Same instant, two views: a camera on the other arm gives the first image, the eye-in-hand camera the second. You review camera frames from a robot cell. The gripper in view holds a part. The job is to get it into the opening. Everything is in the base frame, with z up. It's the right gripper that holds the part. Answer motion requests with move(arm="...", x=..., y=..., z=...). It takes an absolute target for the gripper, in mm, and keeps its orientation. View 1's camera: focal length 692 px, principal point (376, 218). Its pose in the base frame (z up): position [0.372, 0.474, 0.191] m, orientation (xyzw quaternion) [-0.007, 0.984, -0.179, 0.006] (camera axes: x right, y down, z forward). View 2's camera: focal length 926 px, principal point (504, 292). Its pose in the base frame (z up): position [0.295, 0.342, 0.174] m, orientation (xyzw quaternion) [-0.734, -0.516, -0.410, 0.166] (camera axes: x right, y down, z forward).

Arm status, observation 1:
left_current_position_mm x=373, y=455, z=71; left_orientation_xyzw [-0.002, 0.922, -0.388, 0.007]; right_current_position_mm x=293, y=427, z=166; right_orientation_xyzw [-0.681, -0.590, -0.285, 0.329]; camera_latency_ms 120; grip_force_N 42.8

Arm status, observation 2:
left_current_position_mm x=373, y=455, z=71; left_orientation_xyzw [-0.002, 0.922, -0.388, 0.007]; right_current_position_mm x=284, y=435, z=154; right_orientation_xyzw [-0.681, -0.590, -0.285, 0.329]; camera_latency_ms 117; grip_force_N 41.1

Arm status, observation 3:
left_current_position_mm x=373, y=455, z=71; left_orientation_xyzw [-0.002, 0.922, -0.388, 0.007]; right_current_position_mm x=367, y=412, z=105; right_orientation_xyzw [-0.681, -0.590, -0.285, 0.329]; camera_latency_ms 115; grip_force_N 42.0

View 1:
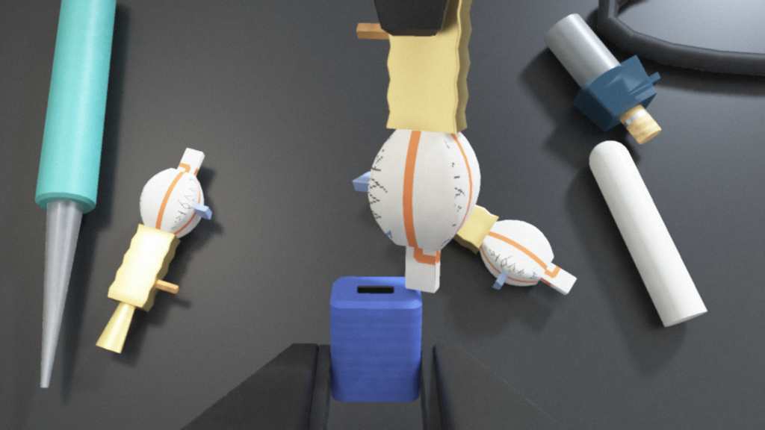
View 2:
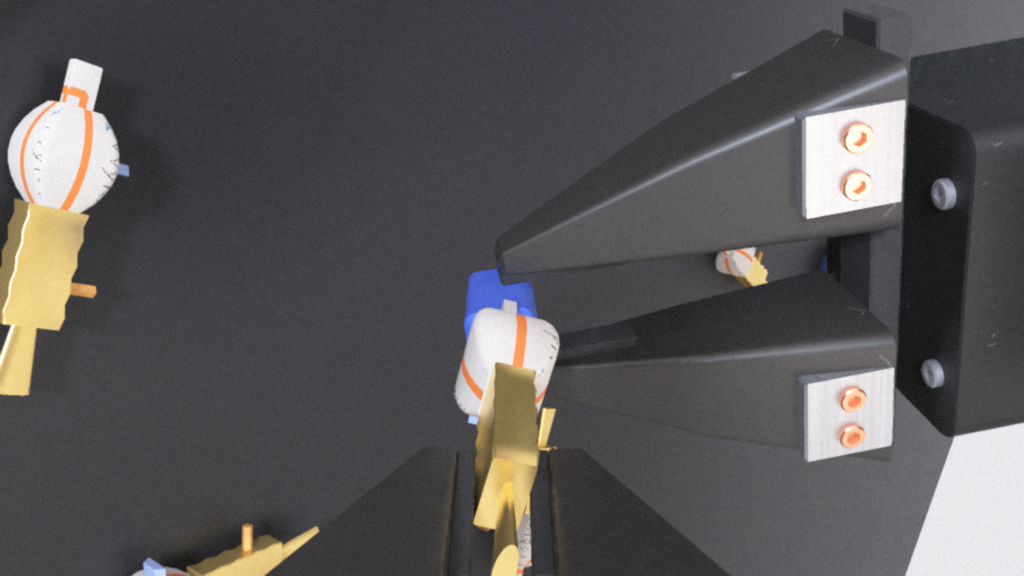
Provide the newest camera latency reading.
115 ms

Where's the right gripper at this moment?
x=367, y=412, z=105

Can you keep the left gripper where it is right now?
move(arm="left", x=373, y=455, z=71)

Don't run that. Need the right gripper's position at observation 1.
x=293, y=427, z=166
